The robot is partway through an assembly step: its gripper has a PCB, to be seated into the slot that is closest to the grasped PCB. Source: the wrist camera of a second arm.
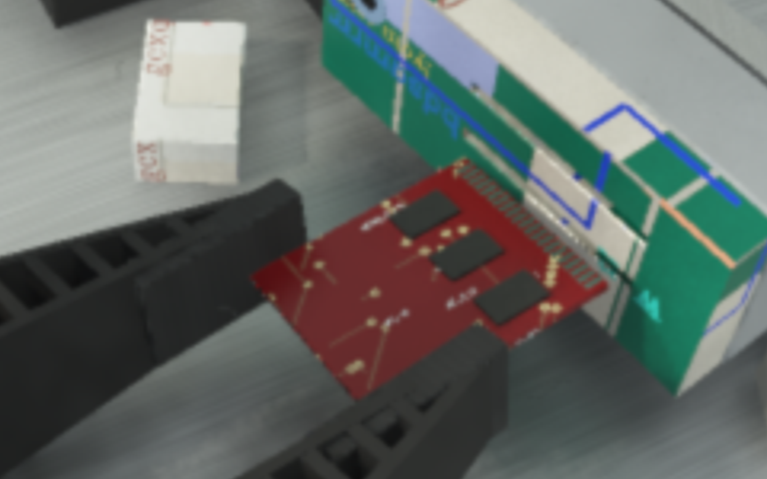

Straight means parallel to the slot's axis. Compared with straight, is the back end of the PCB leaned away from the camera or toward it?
Away from the camera
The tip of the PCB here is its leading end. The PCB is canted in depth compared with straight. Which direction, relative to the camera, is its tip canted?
Toward the camera
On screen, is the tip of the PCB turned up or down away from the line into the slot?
down
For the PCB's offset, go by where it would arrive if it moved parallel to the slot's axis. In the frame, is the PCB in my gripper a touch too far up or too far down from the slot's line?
down
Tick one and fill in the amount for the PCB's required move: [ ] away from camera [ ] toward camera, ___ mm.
Away from camera, 2 mm
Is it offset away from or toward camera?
Toward
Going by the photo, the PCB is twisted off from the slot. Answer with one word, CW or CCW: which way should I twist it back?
CW
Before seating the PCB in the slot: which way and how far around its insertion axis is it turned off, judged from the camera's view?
counterclockwise 14°
